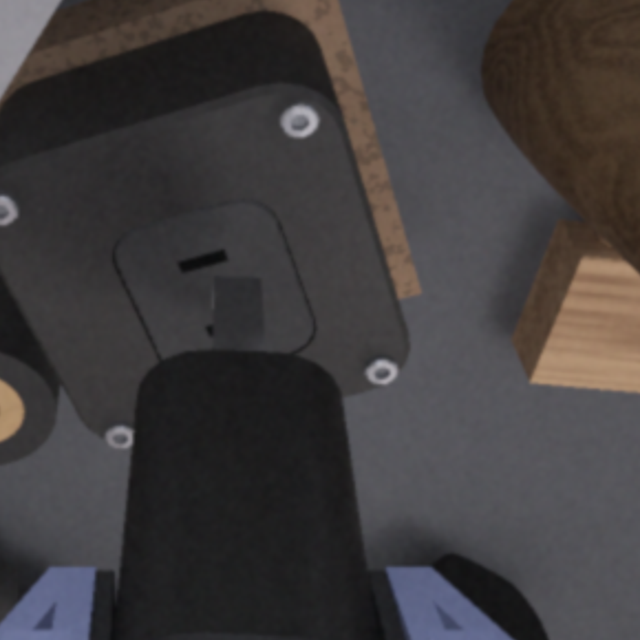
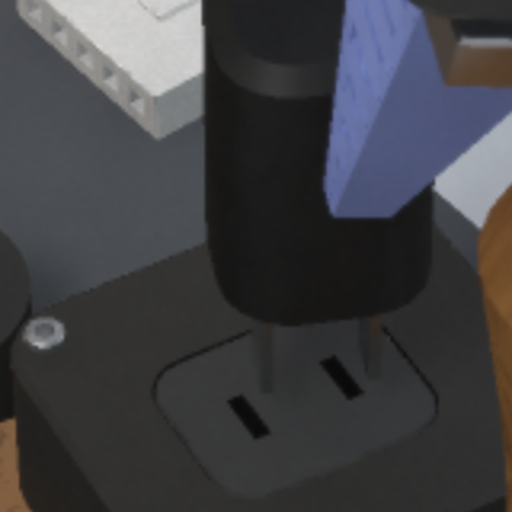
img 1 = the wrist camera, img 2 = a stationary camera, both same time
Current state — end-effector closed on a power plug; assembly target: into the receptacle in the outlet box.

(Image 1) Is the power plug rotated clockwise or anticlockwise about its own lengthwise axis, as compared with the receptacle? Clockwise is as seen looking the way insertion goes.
Clockwise

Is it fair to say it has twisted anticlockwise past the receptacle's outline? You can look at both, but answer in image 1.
No

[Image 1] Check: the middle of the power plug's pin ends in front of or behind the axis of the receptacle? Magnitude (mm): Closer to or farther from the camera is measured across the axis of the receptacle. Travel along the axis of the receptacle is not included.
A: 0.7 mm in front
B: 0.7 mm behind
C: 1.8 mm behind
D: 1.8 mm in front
D

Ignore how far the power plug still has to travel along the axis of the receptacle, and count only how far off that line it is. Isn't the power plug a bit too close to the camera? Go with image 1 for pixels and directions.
Yes

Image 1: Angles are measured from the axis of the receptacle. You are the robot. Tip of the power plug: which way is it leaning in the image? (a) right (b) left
a

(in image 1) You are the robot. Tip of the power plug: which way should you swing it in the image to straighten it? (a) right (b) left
b

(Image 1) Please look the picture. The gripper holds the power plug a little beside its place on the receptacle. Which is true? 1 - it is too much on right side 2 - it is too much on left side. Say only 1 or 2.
1

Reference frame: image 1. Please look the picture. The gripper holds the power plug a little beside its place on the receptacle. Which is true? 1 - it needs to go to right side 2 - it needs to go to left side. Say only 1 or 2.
2
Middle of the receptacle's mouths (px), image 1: (216, 294)
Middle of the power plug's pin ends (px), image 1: (235, 315)
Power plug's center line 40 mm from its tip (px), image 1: (241, 581)
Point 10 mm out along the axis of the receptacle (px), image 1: (220, 343)
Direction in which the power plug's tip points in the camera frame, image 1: [0.05, -0.50, 0.87]
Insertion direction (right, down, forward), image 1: [0.00, -0.50, 0.87]
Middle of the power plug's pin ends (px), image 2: (316, 369)
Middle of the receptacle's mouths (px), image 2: (295, 397)
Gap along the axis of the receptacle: 6.8 mm
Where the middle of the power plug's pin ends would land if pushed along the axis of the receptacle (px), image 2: (315, 408)
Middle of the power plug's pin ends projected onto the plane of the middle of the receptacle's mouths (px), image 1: (232, 283)

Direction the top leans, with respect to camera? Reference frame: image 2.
Away from the camera.

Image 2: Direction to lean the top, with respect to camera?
Toward the camera.
